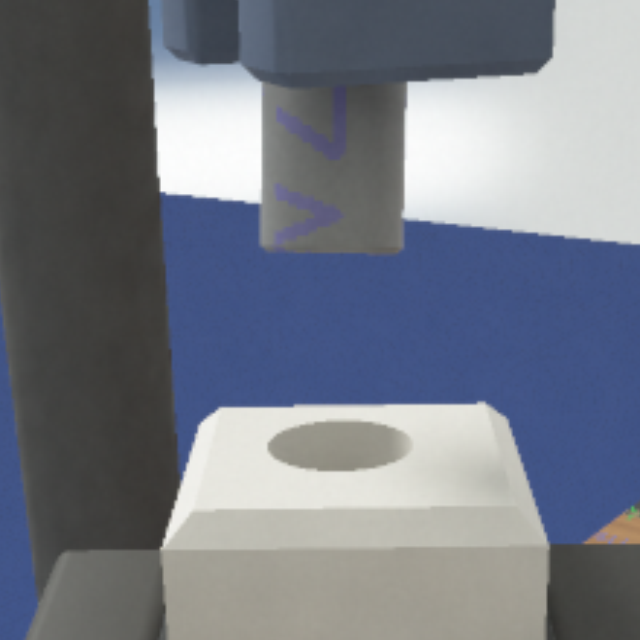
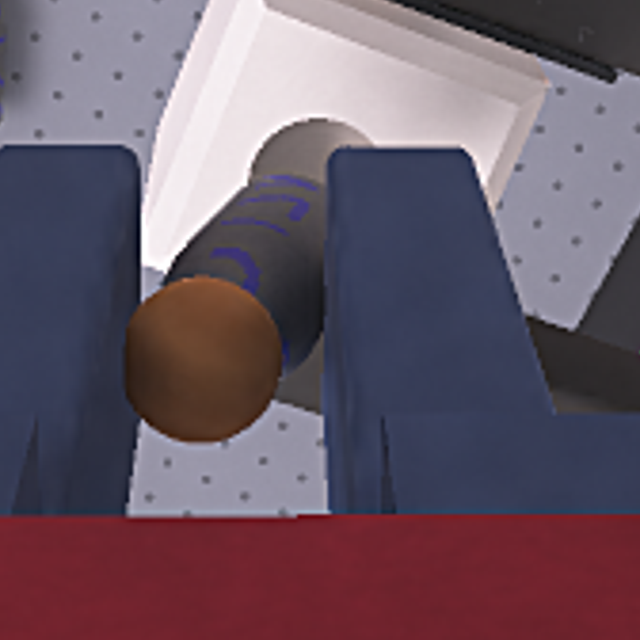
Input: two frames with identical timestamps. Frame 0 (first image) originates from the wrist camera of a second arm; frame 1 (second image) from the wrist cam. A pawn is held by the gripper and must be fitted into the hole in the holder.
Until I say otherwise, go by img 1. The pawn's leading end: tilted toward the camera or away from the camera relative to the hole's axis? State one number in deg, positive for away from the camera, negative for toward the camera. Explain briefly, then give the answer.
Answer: If it were straight, the pawn would be seen about 78° from end-on
It's seen about 91° from end-on
Its tail end leans 91 - 78 = 13° away from the camera, so its leading end points toward the camera
So: -13
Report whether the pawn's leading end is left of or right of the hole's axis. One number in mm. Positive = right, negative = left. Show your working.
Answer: Leading end at (331, 252), hole at (340, 444)
Gap along the axis ≈ 17.1 mm
Pushed straight in, it lands at (334, 433)
Its miss has a component of 5.0 px left
Scale that way ≈ 10.83 px/mm
Offset = 5.0 / 10.83 = 0.5 mm
So: -0.5
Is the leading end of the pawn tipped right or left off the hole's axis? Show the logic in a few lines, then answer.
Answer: Leading end at (331, 252)
10 mm back along its center line: (333, 136)
If it were straight, that would be at (328, 137)
The difference has a component of 4.7 px right
At about 11.54 px/mm, that's 4.7 / 11.54 = 0.4 mm
Its tail end leans asin(0.4 / 10) = 2° that way, so its leading end points left
So: Left
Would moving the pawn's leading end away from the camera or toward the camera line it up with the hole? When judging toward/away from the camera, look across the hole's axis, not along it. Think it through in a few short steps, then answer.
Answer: Img 1: leading end at (331, 252), hole at (340, 444)
Img 2: leading end at (288, 244), hole at (318, 185)
Let g be the gap along the axis, d the offset away from img 1's camera, and s the offset to the right in img 1
s ≈ -0.5 mm
In img 1 it looks 17.0 mm out along the axis: 0.94 g + 0.35 d = 17.0
In img 2 it looks -2.9 mm across the axis (right is positive): -0.9 d + 0.43 s = -2.9
Solving: g = 17.0 mm, d = 3.0 mm
So: Toward
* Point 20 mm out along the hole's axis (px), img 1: (336, 226)
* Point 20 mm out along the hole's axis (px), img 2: (324, 264)
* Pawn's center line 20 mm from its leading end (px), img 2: (239, 308)
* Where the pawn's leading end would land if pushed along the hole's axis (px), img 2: (286, 179)
